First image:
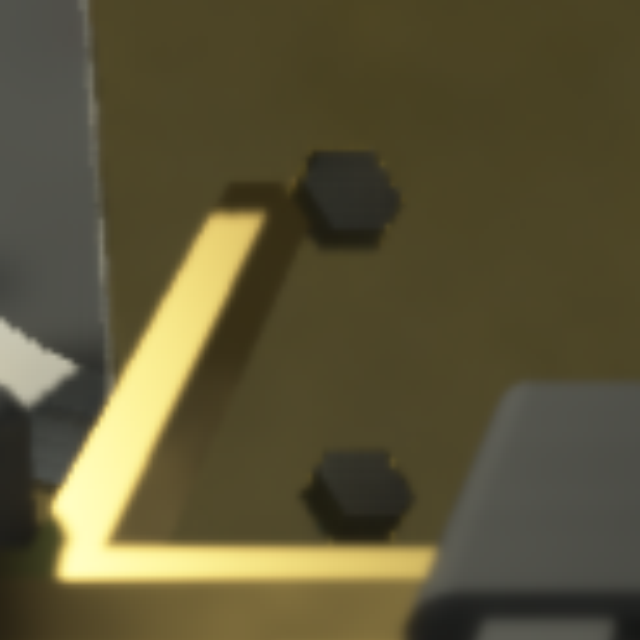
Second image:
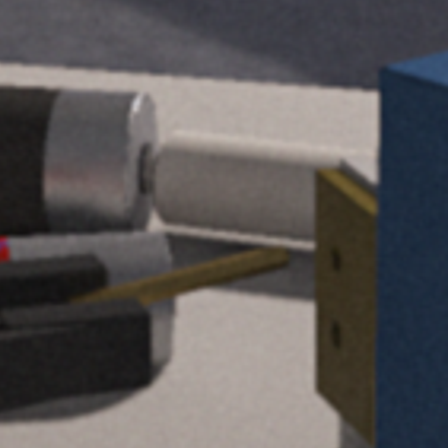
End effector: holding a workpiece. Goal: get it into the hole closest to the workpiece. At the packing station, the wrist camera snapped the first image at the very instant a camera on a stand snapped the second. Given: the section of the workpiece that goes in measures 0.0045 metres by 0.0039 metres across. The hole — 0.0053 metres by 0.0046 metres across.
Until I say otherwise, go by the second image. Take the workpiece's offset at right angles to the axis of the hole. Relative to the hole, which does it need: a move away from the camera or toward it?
toward
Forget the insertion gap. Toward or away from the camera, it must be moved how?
Toward the camera
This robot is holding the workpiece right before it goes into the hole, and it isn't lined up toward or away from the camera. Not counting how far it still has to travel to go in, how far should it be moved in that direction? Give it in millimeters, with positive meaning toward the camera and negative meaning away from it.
+2 mm
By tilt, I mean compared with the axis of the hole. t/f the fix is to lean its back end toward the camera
true
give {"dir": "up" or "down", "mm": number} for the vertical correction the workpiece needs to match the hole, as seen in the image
{"dir": "down", "mm": 1}
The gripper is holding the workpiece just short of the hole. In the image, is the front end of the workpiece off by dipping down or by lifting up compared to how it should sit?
up
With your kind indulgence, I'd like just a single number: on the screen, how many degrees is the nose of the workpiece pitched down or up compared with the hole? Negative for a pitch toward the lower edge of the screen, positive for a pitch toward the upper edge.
+8°
